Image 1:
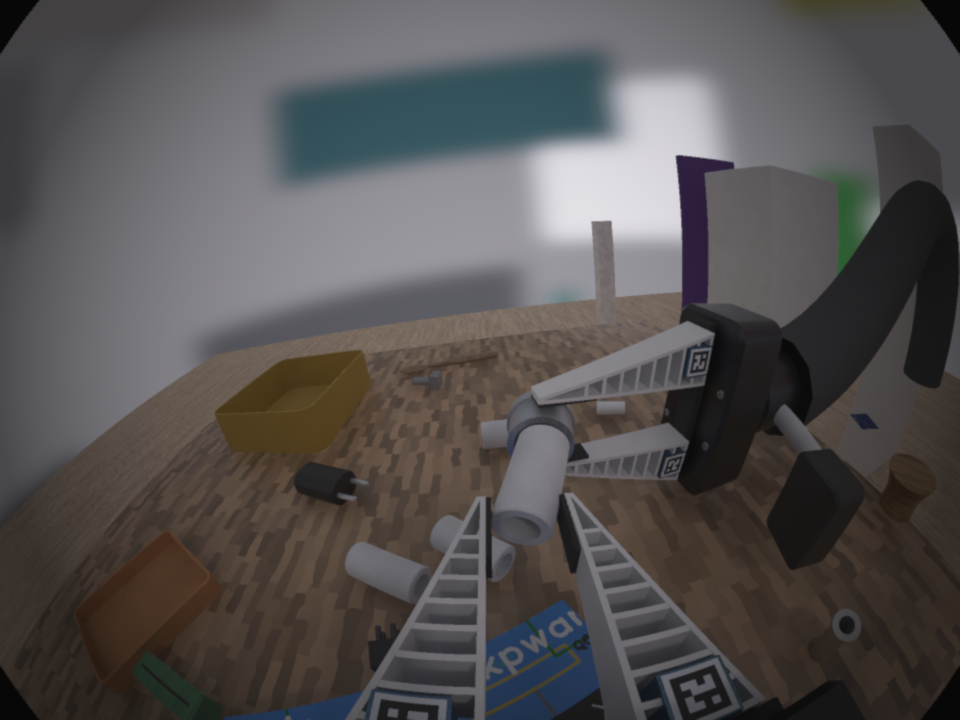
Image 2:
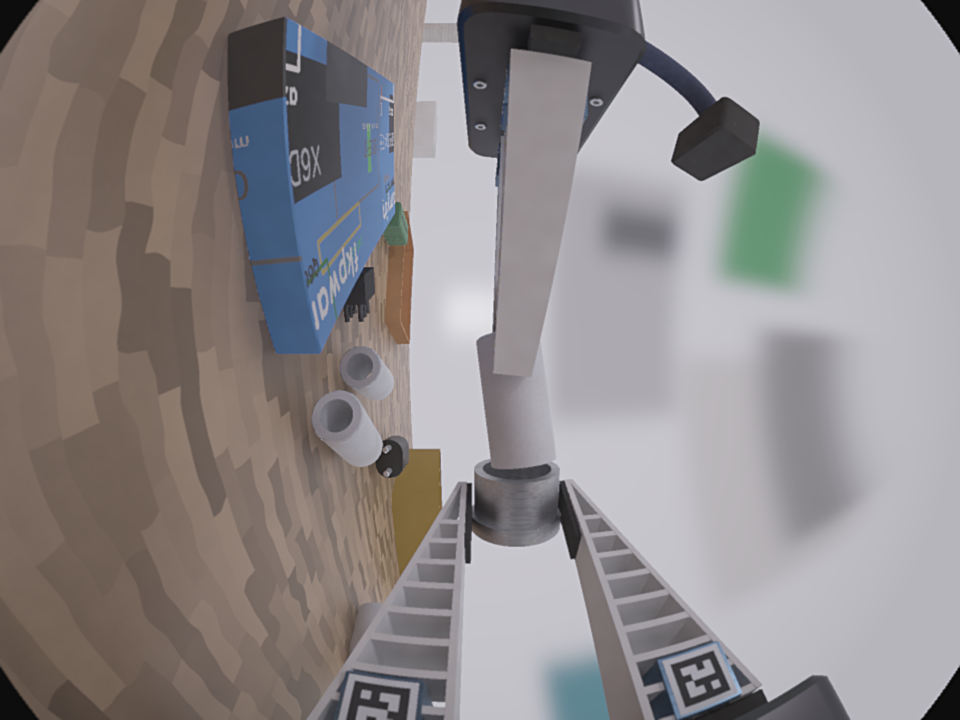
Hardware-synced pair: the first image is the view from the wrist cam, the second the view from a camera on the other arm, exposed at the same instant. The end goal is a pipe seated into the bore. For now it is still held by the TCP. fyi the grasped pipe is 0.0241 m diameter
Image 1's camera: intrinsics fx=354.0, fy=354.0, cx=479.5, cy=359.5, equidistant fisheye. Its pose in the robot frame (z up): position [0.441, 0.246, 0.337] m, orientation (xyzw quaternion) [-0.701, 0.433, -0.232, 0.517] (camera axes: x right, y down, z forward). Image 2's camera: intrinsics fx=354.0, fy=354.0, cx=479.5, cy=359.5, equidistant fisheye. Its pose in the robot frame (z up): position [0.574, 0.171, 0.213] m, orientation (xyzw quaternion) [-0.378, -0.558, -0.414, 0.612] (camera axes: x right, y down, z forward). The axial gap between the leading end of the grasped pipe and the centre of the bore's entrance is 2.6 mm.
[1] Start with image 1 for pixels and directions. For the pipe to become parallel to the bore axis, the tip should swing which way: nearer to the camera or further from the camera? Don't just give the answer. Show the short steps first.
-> If it were straight, the pipe would be seen about 36° from end-on
It's seen about 43° from end-on
Its rear end leans 43 - 36 = 7° further from the camera, so its tip points nearer to the camera
Answer: Further
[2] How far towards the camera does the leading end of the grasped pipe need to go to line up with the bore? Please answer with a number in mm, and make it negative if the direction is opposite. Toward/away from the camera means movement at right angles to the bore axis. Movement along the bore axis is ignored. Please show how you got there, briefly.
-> Image 1: tip at (543, 445), bore at (540, 445)
Image 2: tip at (523, 462), bore at (517, 468)
Let g be the gap along the axis, d the offset away from image 1's camera, and s the offset to the right in image 1
s ≈ 1.3 mm
In image 1 it looks -0.3 mm out along the axis: 0.59 g + 0.81 d - 0.01 s = -0.3
In image 2 it looks 2.2 mm out along the axis: 0.95 g - 0.05 d - 0.31 s = 2.2
Solving: g = 2.6 mm, d = -2.3 mm
Answer: -2.3
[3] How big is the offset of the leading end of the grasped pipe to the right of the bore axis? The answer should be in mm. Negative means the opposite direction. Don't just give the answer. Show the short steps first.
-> Tip at (543, 445), bore at (540, 445)
Gap along the axis ≈ 2.6 mm
Pushed straight in, it lands at (543, 441)
Its miss has a component of 2.8 px to the right
Scale that way ≈ 2.13 px/mm
Offset = 2.8 / 2.13 = 1.3 mm
Answer: 1.3
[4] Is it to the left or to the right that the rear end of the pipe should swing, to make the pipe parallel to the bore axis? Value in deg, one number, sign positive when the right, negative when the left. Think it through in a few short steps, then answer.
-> Tip at (543, 445)
30 mm back along its center line: (530, 494)
If it were straight, that would be at (543, 489)
The difference has a component of 13.0 px to the left
At about 2.54 px/mm, that's 13.0 / 2.54 = 5.1 mm
Its rear end leans asin(5.1 / 30) = 10° that way, so its tip points to the right
Answer: 10
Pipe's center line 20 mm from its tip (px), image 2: (517, 408)
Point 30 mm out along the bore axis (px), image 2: (518, 388)
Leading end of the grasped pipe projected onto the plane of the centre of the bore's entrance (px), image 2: (523, 468)
